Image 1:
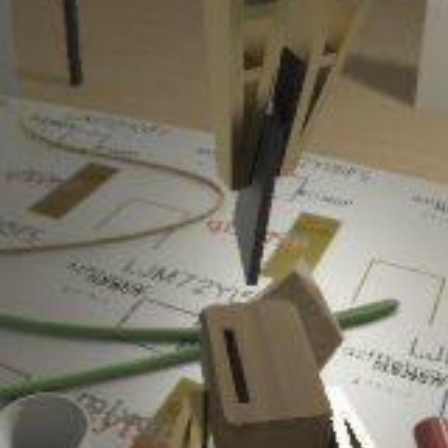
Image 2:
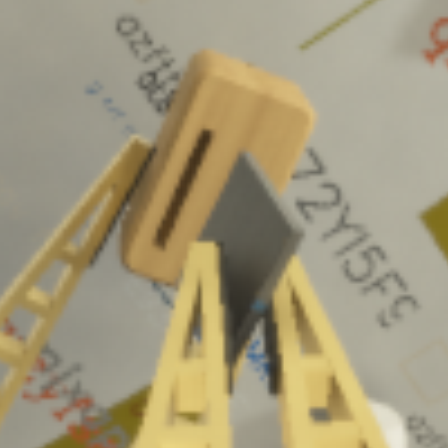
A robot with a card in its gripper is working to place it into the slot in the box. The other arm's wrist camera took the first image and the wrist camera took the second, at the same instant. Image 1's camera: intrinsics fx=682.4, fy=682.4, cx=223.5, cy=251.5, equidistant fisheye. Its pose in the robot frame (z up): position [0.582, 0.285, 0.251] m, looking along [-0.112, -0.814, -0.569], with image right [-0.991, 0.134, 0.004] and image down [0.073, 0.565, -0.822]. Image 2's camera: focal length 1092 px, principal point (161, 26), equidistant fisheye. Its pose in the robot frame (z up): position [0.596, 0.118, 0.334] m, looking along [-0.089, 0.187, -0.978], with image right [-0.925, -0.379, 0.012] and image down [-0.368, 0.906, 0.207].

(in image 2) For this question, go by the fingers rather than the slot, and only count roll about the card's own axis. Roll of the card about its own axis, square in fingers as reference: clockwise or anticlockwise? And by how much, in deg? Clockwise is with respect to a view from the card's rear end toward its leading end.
25 deg clockwise
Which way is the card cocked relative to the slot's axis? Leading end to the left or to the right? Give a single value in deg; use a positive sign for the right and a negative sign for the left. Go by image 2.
-6
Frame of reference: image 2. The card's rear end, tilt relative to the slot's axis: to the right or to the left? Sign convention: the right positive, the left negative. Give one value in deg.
6
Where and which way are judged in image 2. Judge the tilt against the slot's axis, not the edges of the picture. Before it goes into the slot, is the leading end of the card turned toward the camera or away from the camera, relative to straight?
toward
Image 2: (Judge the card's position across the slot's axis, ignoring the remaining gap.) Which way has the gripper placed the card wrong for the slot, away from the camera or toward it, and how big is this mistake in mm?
Toward the camera, 3 mm.
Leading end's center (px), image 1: (244, 252)
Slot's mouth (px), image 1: (235, 363)
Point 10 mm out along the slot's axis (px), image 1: (236, 327)
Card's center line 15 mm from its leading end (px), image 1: (254, 185)
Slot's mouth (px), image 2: (182, 190)
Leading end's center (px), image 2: (214, 218)
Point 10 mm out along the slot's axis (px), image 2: (185, 208)
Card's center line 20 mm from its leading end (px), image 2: (240, 270)
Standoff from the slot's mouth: 0.025 m
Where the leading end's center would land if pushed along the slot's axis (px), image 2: (203, 170)
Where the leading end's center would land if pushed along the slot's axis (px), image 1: (241, 348)
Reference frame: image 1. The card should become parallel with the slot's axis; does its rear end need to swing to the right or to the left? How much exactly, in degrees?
6 deg left
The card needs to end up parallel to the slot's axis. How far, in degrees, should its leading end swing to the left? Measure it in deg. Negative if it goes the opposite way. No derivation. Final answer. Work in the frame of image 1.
-6
